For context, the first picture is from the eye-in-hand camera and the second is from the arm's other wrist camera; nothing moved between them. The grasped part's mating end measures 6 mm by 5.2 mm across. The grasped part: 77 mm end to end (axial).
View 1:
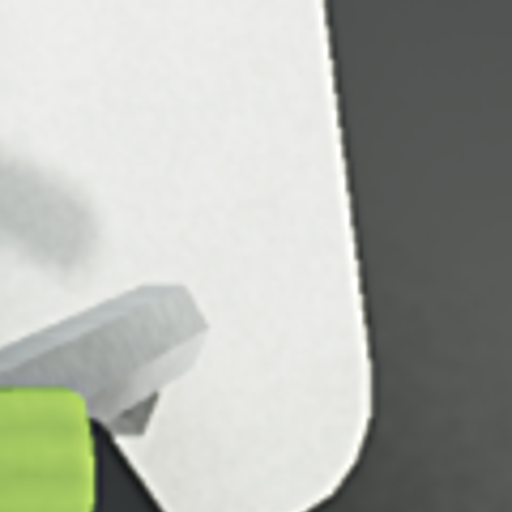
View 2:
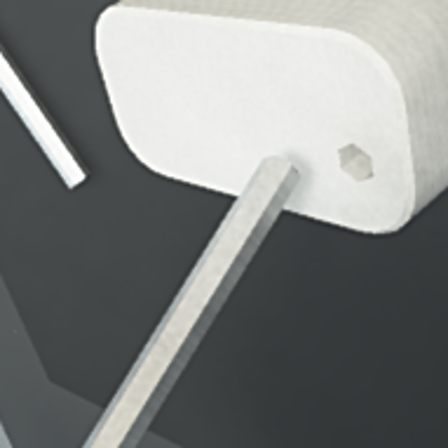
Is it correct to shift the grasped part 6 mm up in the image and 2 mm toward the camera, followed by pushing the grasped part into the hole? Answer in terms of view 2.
No. That move goes the wrong way. Tilt the grasped part's back end 19 degrees up in the image and 18 degrees toward the camera, pivoting on its leading end. Move the grasped part 6 mm down in the image and 2 mm toward the camera. Then guide it straight in.
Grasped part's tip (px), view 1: [170, 324]
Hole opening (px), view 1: [118, 394]
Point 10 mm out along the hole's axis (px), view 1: [142, 423]
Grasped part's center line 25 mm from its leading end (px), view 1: [60, 382]
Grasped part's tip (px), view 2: [283, 165]
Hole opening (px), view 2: [355, 163]
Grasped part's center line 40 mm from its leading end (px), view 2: [129, 413]
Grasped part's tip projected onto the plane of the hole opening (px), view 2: [319, 137]
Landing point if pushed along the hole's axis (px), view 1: [150, 307]
